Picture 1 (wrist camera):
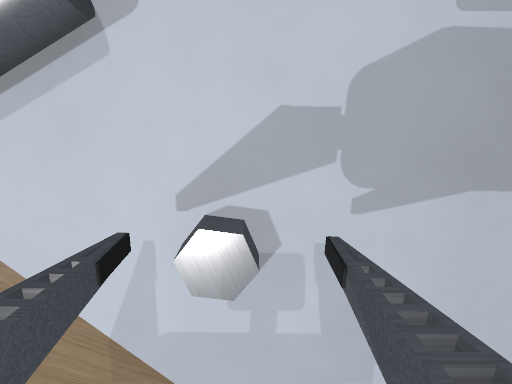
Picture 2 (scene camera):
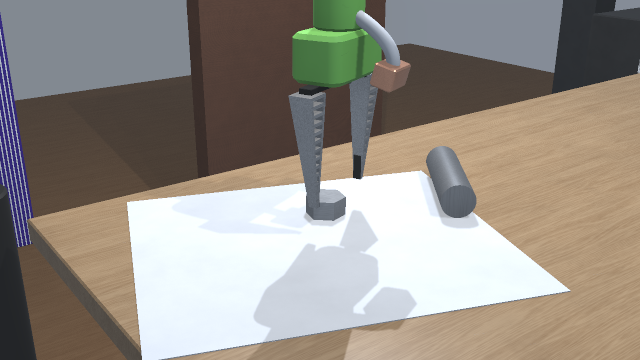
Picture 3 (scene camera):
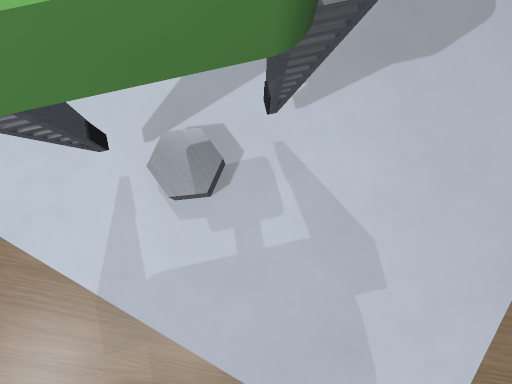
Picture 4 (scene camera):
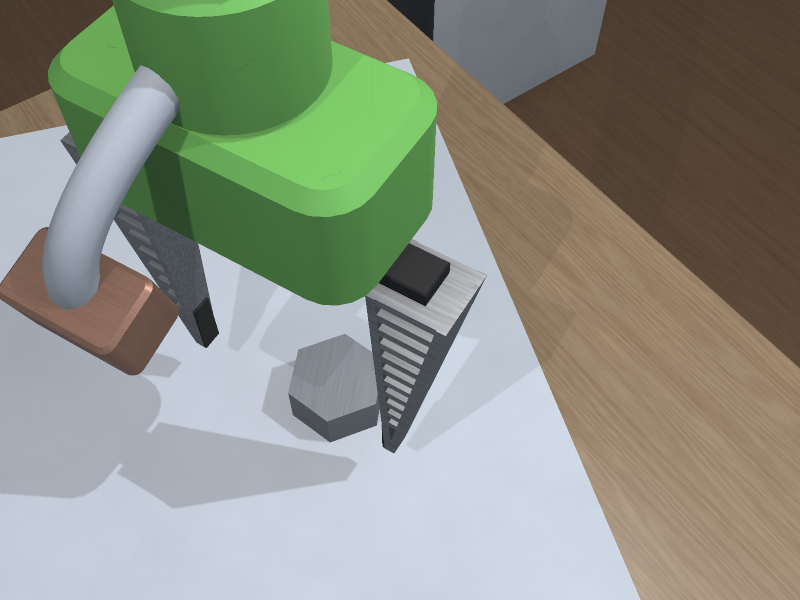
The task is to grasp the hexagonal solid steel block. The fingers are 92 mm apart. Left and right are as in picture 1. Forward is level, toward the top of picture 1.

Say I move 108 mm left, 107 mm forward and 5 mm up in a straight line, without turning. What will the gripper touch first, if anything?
The solid steel rod
